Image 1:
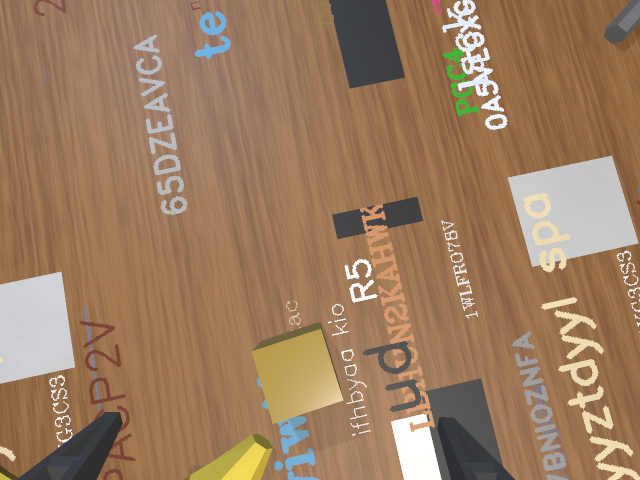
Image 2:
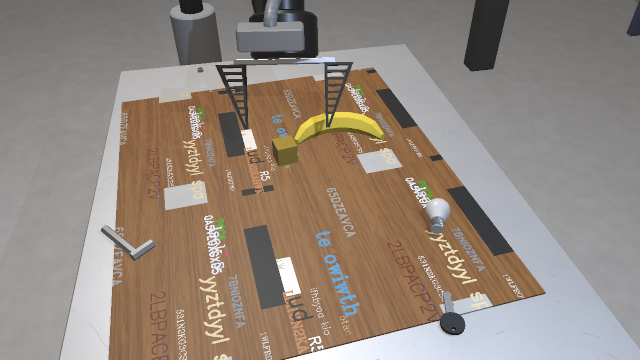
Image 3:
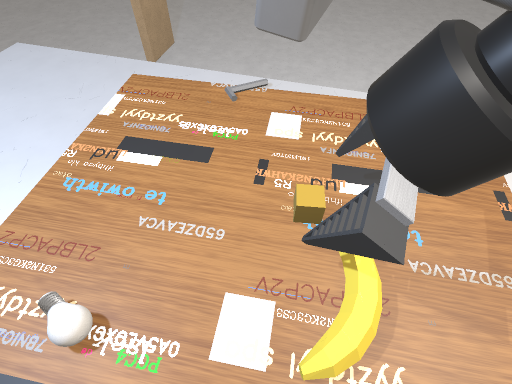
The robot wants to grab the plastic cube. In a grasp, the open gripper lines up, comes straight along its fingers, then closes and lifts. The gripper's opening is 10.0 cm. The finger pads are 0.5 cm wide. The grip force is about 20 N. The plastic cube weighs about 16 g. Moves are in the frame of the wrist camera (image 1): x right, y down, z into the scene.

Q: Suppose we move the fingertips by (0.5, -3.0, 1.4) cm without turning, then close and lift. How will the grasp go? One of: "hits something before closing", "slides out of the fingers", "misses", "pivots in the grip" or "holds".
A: misses
